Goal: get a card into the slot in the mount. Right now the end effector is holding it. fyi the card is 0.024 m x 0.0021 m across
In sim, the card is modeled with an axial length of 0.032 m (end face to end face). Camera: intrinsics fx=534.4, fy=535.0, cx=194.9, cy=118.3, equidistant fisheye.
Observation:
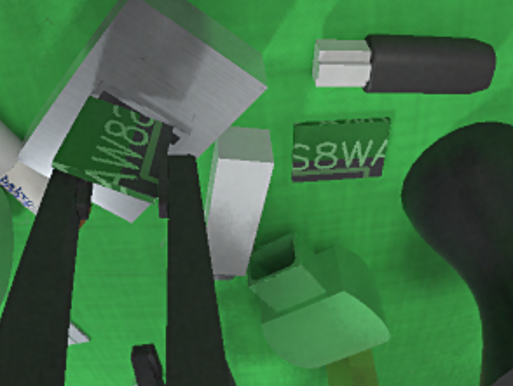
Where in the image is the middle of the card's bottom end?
(130, 113)
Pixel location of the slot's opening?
(139, 118)
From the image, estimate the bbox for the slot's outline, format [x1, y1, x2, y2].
[97, 90, 181, 145]
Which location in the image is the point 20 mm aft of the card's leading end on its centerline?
(114, 153)
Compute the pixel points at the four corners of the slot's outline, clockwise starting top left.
(103, 90), (181, 137), (173, 145), (97, 99)
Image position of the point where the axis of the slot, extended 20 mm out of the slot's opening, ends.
(131, 166)
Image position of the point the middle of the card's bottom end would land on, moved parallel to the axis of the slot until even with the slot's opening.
(131, 109)
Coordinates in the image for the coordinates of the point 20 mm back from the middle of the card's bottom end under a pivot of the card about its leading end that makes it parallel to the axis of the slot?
(120, 162)
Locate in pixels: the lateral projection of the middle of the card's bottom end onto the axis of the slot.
(138, 123)
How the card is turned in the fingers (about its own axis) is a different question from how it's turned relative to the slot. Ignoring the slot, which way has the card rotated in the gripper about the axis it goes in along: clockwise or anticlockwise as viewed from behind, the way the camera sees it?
clockwise
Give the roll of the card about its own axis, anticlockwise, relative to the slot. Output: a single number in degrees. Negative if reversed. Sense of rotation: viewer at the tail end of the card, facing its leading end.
17
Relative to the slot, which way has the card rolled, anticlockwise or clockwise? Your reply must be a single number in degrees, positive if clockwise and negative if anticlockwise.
-17
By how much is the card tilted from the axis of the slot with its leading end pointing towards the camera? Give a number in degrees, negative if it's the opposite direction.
-6
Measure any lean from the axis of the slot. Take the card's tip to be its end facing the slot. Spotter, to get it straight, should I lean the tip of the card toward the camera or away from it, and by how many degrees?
Toward the camera, 6°
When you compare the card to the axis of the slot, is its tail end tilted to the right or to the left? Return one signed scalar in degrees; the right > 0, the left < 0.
-5
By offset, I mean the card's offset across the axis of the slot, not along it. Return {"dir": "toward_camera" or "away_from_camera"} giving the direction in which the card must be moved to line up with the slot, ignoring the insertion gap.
{"dir": "away_from_camera"}
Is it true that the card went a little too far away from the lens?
No
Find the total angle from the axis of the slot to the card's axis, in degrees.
8 degrees
